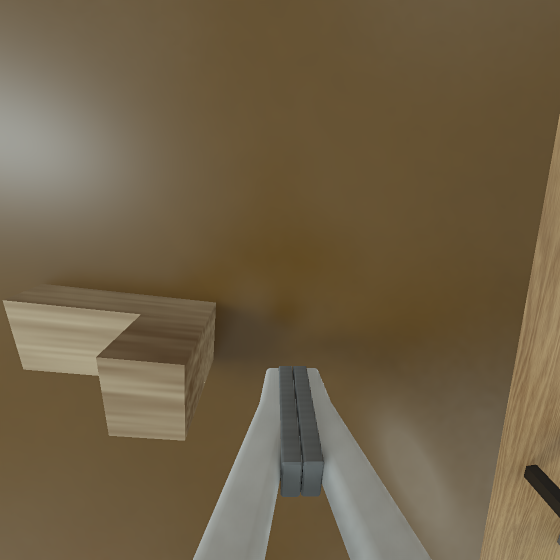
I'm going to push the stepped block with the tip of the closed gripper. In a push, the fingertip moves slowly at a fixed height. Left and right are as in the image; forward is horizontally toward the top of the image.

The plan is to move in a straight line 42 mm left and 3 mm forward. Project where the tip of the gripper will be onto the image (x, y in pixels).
(189, 375)

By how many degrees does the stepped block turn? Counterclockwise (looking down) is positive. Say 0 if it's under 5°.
0
